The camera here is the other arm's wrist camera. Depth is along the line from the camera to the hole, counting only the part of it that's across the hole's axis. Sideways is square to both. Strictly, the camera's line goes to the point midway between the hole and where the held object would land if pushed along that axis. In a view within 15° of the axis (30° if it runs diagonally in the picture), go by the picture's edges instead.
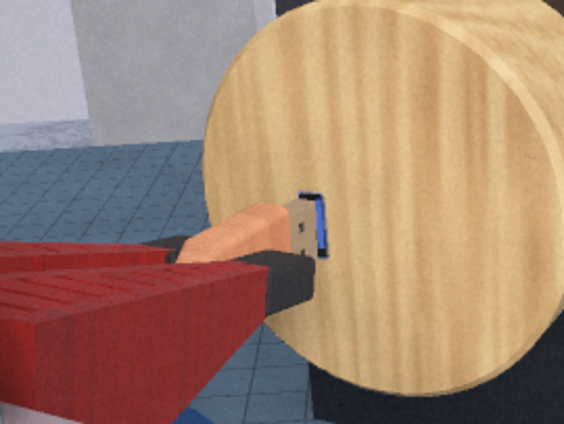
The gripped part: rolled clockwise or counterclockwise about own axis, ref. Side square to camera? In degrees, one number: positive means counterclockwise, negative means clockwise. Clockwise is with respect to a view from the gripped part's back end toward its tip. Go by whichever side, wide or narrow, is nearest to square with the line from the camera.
-35
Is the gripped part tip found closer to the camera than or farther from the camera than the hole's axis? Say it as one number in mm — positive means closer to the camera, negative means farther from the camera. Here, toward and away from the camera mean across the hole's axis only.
0.0
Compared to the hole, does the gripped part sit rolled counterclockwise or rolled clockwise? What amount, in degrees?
3° clockwise
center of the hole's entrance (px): [313, 225]
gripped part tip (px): [306, 229]
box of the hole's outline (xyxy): [298, 192, 327, 258]
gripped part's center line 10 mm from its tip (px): [279, 246]
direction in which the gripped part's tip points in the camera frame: [0.43, -0.35, 0.83]
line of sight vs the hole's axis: 37°
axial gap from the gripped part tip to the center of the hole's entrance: 2.4 mm
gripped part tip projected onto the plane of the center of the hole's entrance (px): [313, 225]
